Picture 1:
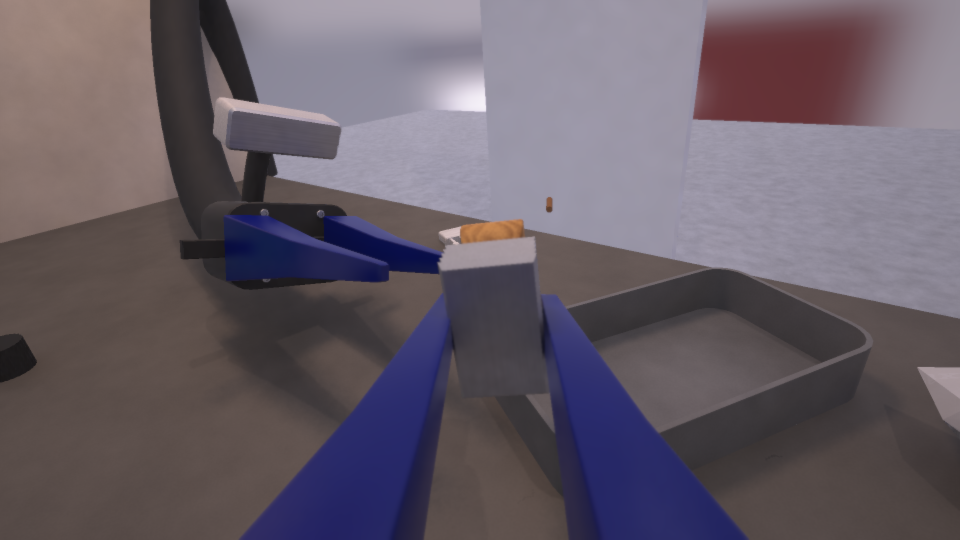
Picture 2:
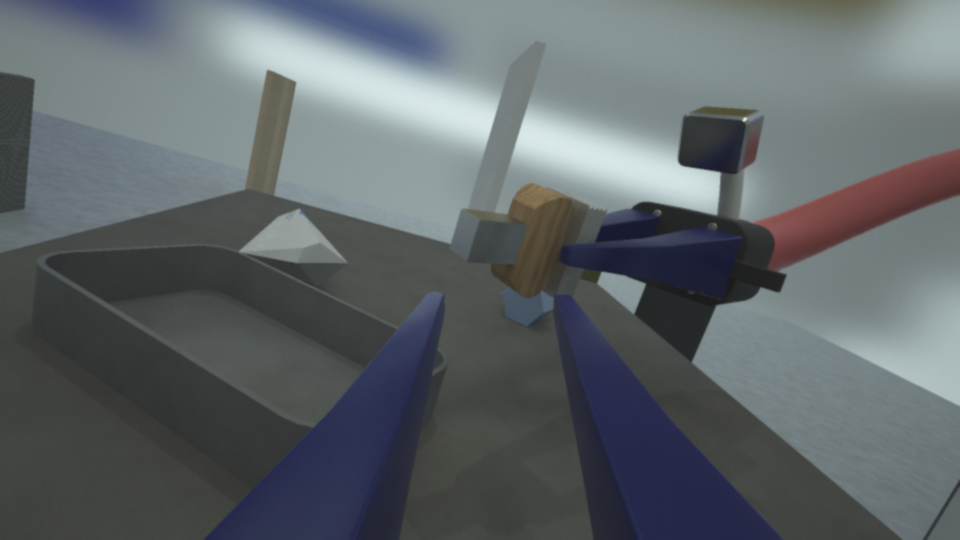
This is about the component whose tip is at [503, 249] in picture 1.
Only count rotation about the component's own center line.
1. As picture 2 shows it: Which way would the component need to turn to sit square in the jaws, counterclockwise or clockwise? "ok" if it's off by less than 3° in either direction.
Counterclockwise
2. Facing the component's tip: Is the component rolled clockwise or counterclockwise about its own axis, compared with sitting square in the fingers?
Clockwise
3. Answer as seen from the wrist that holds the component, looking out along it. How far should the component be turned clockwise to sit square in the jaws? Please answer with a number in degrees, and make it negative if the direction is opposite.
7
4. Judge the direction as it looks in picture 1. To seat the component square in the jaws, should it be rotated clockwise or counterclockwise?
Clockwise
